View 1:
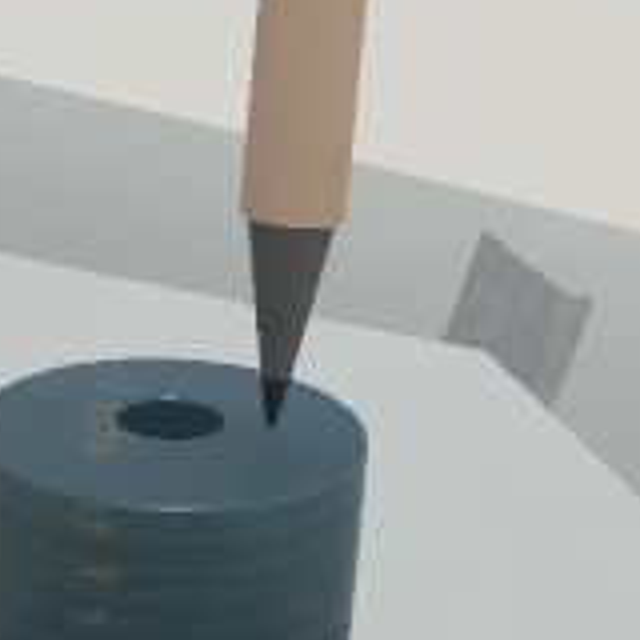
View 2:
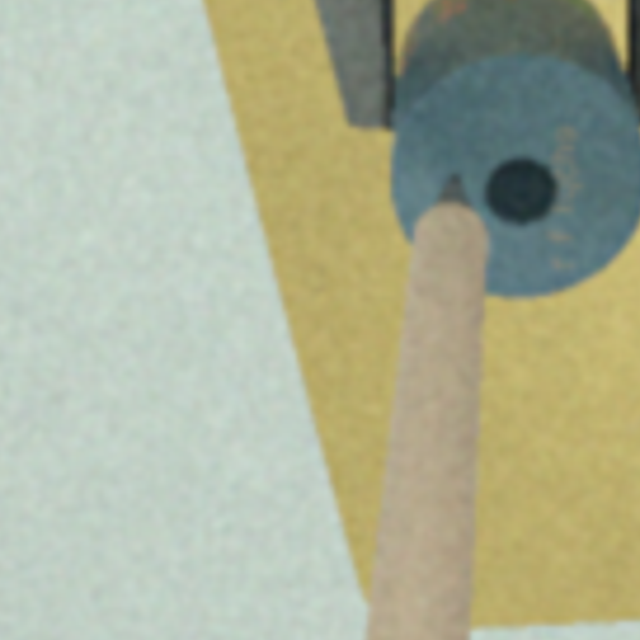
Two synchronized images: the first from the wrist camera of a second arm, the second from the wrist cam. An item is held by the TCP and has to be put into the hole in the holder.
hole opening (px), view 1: (170, 417)
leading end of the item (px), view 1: (270, 425)
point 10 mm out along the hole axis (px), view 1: (176, 280)
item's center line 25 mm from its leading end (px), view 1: (306, 61)
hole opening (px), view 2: (521, 192)
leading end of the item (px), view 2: (455, 176)
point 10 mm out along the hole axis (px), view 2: (525, 230)
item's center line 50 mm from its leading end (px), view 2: (434, 427)
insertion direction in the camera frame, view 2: [0.02, -0.34, 0.94]
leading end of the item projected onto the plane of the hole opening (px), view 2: (455, 174)
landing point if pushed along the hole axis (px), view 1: (270, 432)
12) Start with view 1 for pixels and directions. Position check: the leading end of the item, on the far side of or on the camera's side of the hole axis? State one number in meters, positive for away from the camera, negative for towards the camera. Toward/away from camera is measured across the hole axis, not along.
-0.002
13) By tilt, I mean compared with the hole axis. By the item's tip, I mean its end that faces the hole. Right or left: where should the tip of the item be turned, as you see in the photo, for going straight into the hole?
right
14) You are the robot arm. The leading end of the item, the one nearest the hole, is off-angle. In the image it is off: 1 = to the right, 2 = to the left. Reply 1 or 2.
2
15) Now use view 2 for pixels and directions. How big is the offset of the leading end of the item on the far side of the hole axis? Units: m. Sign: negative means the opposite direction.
-0.003
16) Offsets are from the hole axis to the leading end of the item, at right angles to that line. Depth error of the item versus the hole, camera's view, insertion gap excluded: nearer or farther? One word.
nearer
